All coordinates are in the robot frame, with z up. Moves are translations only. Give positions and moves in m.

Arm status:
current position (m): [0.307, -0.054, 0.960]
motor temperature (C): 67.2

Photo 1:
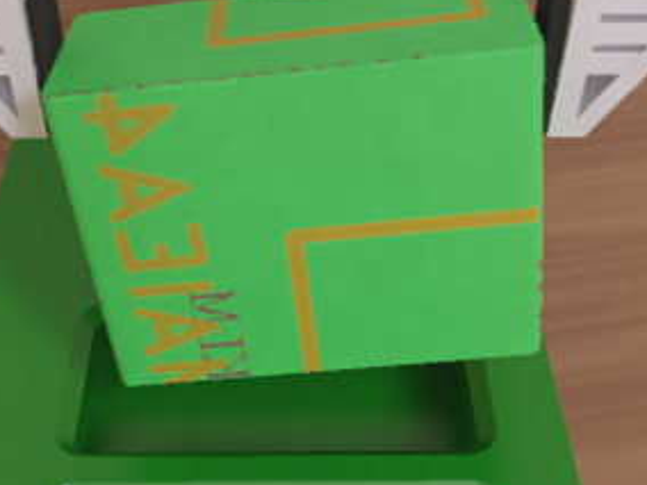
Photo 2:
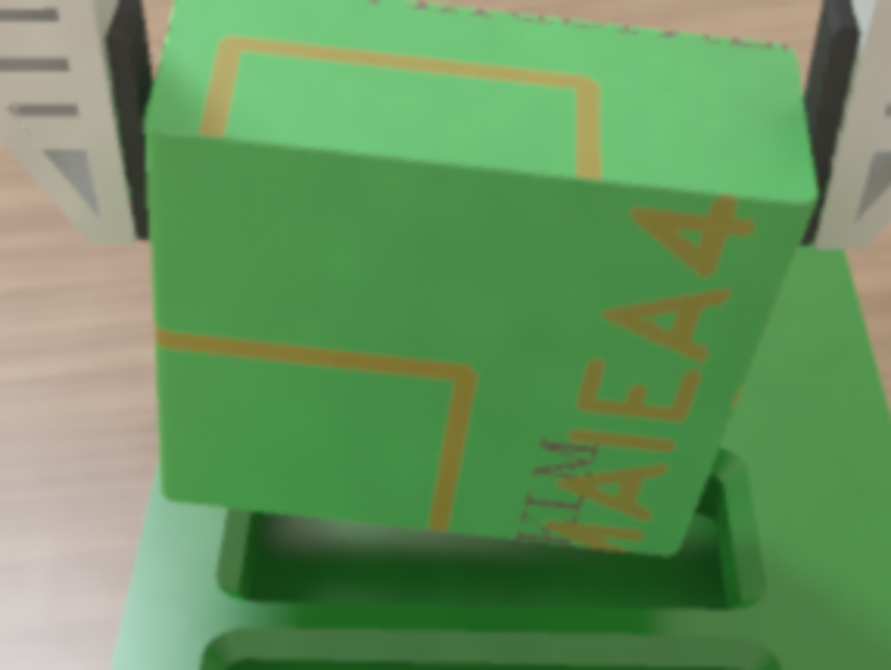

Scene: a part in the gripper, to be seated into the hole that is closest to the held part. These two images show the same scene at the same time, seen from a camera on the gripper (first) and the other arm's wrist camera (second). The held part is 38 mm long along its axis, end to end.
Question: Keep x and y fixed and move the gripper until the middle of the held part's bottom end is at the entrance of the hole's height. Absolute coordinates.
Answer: [0.307, -0.054, 0.951]
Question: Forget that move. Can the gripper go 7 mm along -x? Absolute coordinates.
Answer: [0.300, -0.054, 0.960]
